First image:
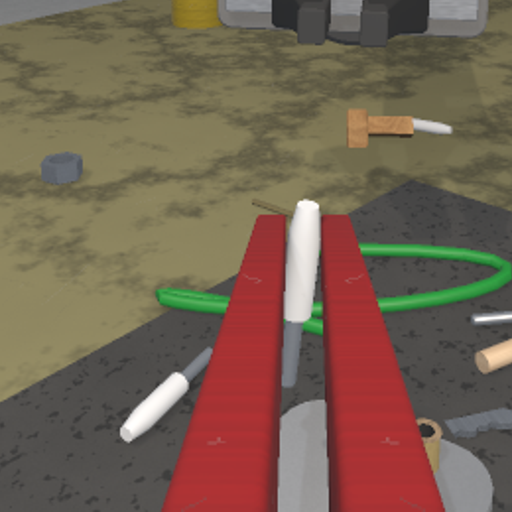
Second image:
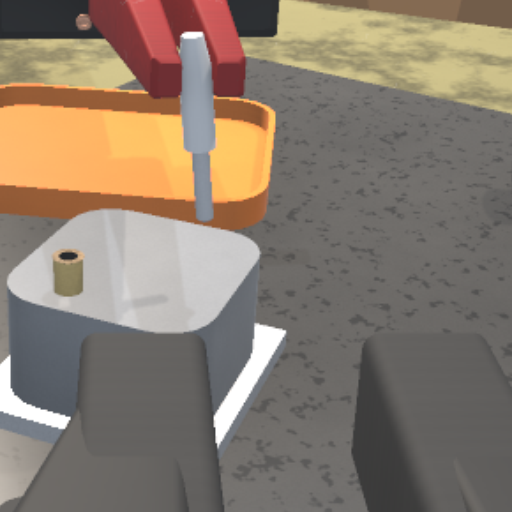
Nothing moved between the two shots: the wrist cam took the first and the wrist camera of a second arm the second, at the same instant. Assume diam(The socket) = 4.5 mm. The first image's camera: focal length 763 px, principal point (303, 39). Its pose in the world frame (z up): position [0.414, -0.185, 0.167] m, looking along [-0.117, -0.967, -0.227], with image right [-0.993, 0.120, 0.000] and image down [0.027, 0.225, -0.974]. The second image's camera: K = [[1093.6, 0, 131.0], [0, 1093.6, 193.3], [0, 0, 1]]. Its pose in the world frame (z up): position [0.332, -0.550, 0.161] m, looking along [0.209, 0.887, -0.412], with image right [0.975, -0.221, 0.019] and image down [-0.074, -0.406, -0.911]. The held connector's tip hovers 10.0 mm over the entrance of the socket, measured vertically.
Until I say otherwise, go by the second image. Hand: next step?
Swing the held connector's upper end 6° to the right, pivoting on its bottom. Move the held connector 31 mm to the left and 1 mm nearer to the camera. Then push it straight in.

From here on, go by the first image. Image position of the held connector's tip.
(286, 383)

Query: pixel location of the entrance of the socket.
(424, 430)

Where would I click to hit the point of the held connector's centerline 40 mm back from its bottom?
(306, 221)

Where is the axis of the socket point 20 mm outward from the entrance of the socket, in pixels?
(428, 352)

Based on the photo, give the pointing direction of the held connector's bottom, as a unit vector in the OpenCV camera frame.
[-0.11, 0.97, 0.22]

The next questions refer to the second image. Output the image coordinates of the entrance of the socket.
(68, 256)

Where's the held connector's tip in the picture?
(205, 219)

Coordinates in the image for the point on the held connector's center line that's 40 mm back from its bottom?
(193, 51)

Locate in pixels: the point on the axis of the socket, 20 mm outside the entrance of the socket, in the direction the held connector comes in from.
(67, 177)

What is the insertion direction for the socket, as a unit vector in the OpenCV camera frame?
[-0.02, 0.91, 0.41]

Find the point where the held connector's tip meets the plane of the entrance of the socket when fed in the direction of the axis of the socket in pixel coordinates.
(203, 257)

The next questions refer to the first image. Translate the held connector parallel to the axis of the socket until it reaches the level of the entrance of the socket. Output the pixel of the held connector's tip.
(286, 421)

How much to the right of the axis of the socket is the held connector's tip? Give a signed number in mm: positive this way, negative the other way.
-31

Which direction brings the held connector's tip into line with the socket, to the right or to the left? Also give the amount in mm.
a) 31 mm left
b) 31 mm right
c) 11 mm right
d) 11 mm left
b
